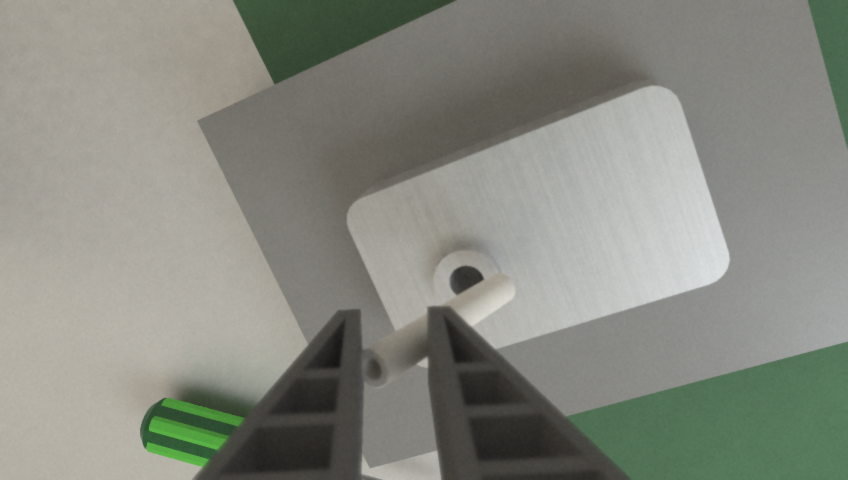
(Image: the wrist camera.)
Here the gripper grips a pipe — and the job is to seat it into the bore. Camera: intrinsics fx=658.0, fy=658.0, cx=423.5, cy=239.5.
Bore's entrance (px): (466, 282)
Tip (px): (501, 287)
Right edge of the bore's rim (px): (484, 286)
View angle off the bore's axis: 22°
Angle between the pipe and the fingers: 37°
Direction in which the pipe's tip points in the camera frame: [0.54, -0.22, 0.81]
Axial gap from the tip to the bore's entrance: 0.0086 m
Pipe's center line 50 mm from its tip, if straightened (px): (484, 395)

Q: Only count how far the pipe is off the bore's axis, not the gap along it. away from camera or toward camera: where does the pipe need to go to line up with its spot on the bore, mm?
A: away from camera, 4.1 mm

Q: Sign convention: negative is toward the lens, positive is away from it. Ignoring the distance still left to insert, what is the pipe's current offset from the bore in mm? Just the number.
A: -4.1

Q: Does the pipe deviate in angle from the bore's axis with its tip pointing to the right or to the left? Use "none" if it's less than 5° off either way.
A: Right

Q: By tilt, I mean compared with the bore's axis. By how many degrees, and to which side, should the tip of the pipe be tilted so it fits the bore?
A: 23° to the left
